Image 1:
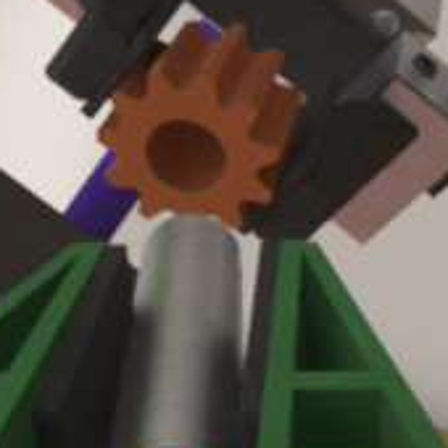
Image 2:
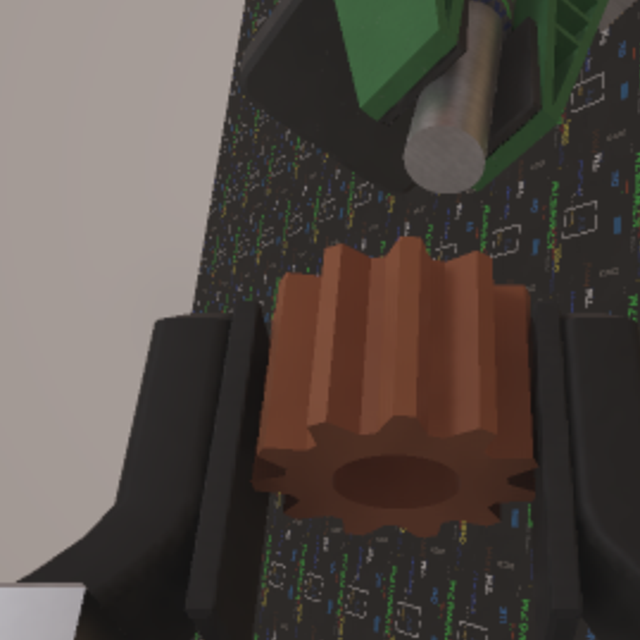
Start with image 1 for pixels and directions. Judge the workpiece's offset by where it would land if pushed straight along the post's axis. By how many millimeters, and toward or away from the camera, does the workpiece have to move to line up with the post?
1.8 mm toward the camera.
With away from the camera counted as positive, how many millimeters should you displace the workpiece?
-1.8 mm
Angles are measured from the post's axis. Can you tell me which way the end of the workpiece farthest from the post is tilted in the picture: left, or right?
Right
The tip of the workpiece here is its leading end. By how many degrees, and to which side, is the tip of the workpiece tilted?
13.2° to the left
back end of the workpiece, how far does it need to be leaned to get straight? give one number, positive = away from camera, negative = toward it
+10.1°
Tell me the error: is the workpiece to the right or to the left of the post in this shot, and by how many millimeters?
To the left, 1.7 millimeters
